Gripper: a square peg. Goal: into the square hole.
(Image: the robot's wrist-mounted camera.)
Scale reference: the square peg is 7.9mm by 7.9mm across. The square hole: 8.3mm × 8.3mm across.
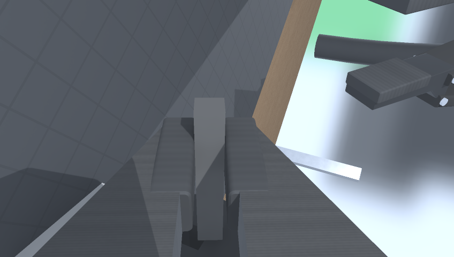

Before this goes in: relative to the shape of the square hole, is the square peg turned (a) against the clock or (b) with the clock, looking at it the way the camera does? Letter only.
a

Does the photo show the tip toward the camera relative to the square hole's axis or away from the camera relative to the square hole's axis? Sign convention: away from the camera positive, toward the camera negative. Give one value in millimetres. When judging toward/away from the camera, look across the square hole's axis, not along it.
1.1

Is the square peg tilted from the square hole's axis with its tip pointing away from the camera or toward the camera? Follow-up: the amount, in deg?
0 degrees

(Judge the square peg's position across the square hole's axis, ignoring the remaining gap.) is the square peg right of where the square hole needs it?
yes

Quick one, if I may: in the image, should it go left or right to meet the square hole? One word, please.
left

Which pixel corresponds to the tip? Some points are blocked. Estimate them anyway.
(210, 230)

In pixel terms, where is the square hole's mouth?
(193, 235)

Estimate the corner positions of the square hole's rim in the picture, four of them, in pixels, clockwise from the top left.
(188, 222), (210, 231), (198, 250), (175, 240)

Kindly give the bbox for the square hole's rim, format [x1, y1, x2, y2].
[175, 222, 210, 250]

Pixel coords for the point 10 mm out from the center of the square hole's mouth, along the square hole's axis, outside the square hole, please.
(192, 213)

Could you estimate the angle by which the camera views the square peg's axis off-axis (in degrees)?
41 degrees

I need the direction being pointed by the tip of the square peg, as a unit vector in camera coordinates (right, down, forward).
[-0.02, 0.86, 0.52]

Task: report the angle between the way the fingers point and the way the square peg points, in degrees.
90 degrees

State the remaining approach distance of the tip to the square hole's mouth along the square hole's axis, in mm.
1.0 mm

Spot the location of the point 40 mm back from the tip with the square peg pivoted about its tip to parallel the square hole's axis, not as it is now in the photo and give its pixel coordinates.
(209, 126)

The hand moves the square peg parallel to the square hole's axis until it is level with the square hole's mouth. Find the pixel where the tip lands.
(210, 232)
